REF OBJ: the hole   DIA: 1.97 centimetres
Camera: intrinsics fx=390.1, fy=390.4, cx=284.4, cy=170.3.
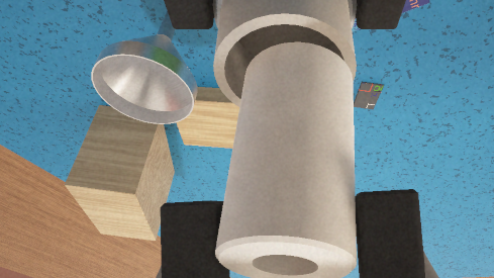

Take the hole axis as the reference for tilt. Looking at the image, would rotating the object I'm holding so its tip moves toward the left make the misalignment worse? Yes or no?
No
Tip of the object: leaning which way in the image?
Right
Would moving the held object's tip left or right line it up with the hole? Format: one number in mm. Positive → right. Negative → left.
-2.2
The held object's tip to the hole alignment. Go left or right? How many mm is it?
left, 2.2 mm
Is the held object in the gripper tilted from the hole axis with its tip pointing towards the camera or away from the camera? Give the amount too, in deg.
towards, 1°
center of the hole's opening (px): (284, 74)
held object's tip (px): (298, 84)
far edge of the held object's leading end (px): (298, 118)
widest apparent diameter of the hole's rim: 121 px
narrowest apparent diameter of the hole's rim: 89 px
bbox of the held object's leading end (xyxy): [245, 42, 352, 118]
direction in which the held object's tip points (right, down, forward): [0.07, -0.86, 0.51]
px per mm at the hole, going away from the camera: 4.5
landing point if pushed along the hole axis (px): (298, 74)
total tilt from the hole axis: 4°
